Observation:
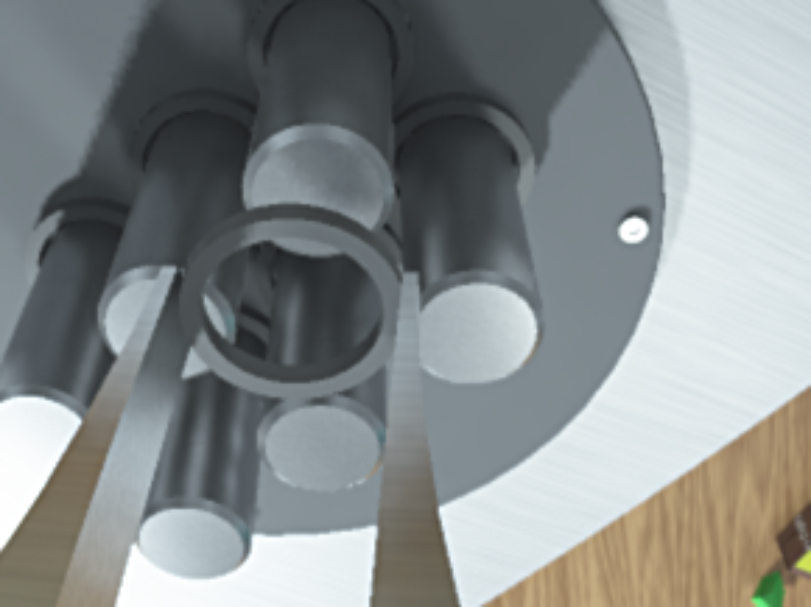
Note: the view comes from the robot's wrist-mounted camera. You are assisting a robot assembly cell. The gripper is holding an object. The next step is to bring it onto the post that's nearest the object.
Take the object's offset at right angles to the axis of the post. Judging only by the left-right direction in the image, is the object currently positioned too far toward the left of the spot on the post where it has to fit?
Yes

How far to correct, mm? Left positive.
-2.4 mm

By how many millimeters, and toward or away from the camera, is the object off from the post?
8.4 mm away from the camera.

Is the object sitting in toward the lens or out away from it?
out

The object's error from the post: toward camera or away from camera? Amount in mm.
Away from camera, 8.4 mm.

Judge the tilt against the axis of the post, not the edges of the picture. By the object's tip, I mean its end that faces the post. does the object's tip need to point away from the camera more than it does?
yes

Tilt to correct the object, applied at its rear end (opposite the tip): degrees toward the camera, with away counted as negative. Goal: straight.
3°

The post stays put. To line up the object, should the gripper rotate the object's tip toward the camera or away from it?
Rotate the tip 3° away from the camera.
